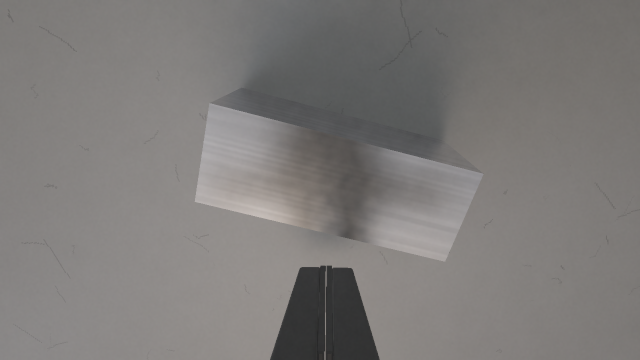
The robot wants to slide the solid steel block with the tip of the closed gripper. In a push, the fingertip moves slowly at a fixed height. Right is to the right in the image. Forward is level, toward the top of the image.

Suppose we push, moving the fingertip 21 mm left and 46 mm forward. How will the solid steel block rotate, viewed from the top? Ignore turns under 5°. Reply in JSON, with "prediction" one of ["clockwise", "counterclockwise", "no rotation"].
{"prediction": "clockwise"}

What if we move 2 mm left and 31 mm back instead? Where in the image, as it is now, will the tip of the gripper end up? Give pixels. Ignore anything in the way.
(318, 356)

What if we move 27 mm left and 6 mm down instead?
(239, 265)

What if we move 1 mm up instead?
(326, 278)

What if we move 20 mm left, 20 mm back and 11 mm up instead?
(257, 359)

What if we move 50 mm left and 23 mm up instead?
(121, 330)
